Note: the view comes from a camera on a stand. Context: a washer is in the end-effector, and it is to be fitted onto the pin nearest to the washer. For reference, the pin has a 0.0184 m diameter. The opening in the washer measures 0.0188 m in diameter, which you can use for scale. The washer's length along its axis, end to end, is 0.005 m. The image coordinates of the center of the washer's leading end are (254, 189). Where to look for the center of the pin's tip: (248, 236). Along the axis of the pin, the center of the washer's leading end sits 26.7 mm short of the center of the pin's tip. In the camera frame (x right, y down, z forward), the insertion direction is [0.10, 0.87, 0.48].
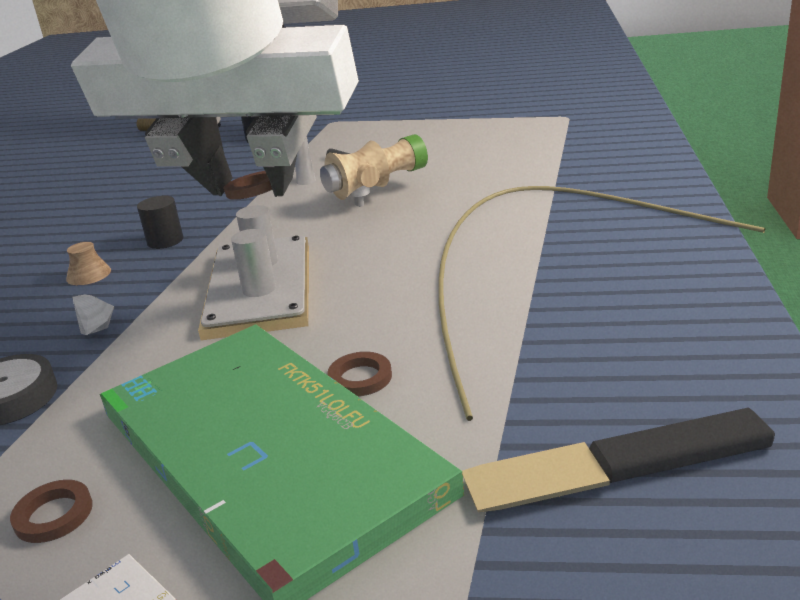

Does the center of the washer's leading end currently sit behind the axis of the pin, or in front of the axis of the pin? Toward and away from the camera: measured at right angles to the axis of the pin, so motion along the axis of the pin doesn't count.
in front
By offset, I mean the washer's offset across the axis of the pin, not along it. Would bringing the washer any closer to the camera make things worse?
Yes
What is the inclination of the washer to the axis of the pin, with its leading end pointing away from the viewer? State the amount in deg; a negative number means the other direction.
-7
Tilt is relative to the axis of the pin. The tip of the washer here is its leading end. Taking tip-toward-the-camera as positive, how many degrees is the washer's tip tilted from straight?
7 degrees
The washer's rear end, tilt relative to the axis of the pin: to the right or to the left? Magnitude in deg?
left, 6 deg
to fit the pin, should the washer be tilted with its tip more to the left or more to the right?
left
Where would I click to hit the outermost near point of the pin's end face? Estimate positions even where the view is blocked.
(249, 243)
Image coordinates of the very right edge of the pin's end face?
(265, 233)
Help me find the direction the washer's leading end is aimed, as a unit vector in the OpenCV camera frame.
[0.23, 0.89, 0.39]
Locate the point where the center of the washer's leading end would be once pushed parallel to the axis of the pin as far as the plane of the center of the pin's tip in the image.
(263, 236)
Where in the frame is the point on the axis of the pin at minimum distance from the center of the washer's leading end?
(238, 189)
